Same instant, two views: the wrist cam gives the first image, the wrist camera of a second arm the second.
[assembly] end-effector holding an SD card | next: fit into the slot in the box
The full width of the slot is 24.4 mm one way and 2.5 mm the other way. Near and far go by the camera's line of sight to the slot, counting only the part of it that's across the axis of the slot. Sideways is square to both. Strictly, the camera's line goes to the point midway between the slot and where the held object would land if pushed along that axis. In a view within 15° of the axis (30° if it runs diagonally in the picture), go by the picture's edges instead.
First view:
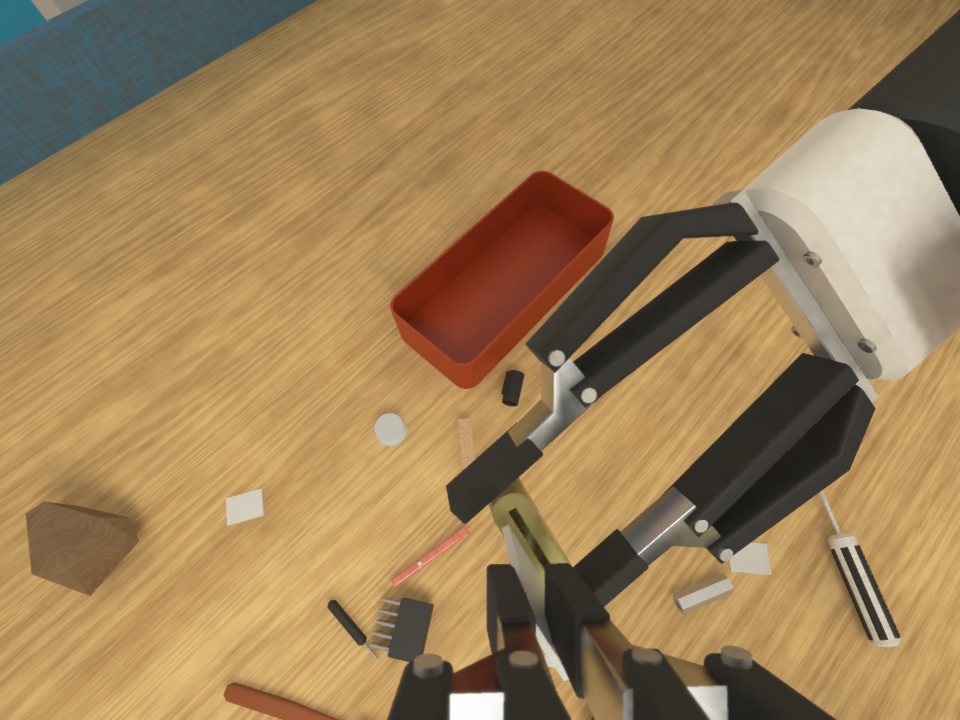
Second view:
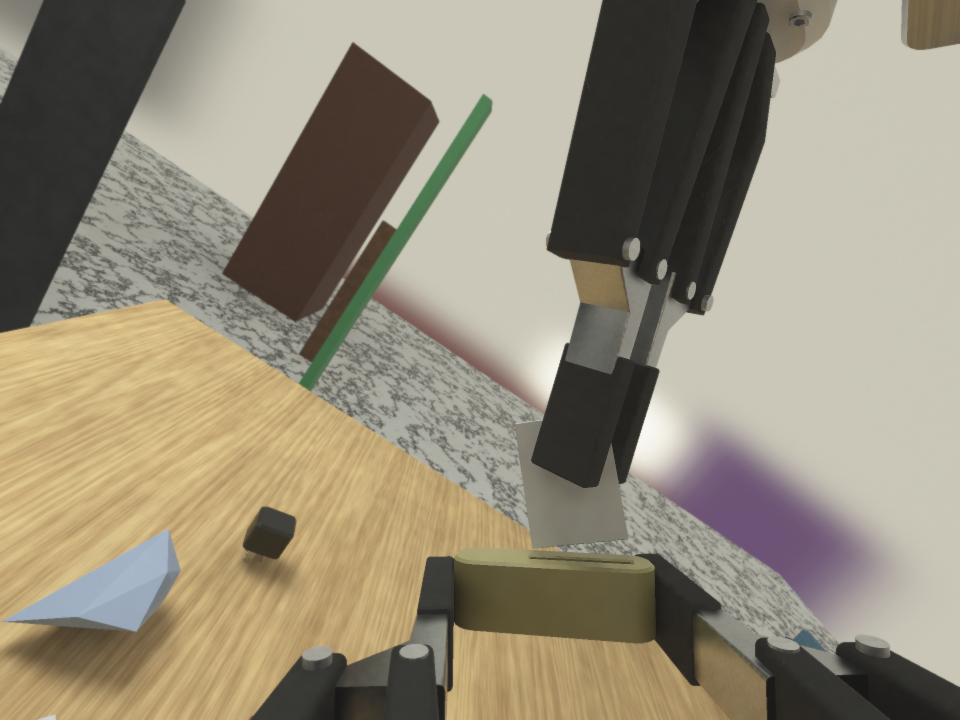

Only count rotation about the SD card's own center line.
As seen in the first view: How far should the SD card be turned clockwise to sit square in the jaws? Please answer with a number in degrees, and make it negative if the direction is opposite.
28.5
